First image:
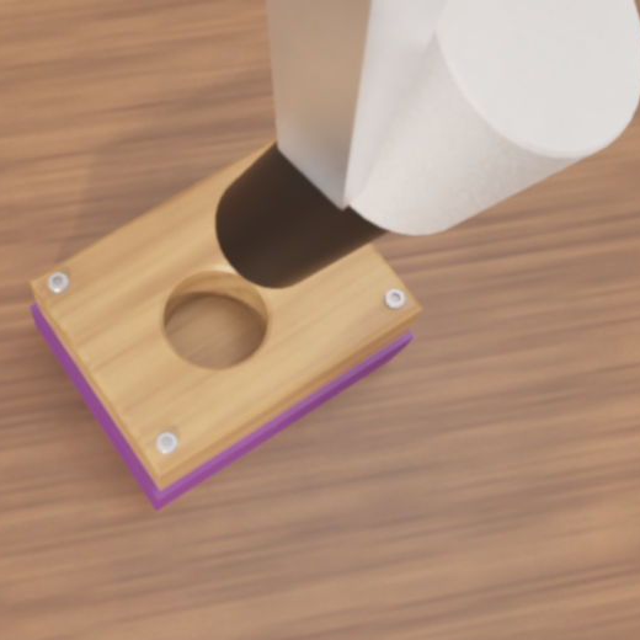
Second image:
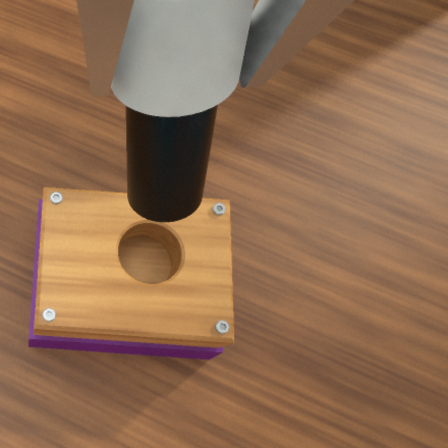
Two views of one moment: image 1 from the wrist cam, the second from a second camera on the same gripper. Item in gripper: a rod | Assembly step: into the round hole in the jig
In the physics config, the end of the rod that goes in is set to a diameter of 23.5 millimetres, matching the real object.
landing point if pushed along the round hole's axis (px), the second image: (136, 240)
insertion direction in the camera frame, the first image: [-0.01, 0.26, 0.97]
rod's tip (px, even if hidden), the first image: (265, 233)
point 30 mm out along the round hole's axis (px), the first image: (224, 260)
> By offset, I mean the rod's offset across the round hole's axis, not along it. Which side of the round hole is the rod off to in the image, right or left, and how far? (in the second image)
Left, 5 mm
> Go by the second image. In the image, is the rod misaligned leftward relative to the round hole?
Yes
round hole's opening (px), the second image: (150, 252)
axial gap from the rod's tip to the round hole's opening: 0.043 m
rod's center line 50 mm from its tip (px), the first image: (420, 119)
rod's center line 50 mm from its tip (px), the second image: (174, 60)
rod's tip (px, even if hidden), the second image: (164, 198)
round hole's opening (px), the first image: (215, 316)
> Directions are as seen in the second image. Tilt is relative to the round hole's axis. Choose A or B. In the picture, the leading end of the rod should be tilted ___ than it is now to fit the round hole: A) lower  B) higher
B
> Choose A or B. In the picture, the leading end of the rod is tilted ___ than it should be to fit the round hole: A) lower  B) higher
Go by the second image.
A
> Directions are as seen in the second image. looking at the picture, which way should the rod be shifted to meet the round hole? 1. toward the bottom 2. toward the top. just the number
1
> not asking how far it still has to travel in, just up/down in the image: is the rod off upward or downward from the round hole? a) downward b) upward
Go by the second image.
b
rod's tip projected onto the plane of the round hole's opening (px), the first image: (245, 319)
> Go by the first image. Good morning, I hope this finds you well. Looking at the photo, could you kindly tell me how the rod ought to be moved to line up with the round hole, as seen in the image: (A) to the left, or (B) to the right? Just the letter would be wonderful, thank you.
A
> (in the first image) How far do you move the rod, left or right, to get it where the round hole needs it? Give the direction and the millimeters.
7 mm left
